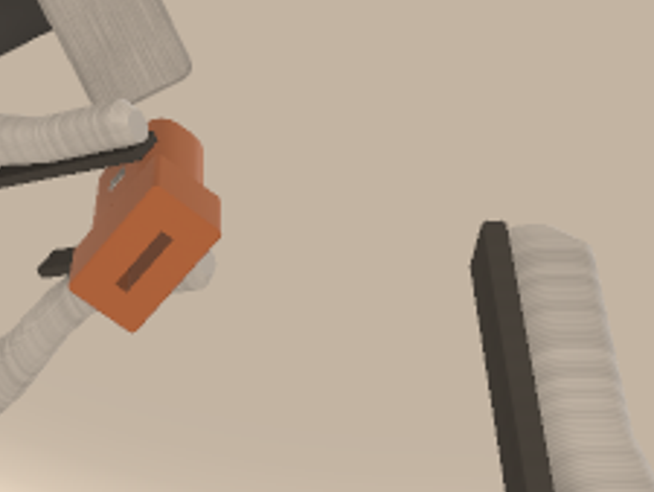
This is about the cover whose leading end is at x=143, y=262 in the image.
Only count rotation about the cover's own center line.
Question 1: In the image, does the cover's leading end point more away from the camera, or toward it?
toward
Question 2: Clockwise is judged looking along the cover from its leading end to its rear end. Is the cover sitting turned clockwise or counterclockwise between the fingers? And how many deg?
27° counterclockwise
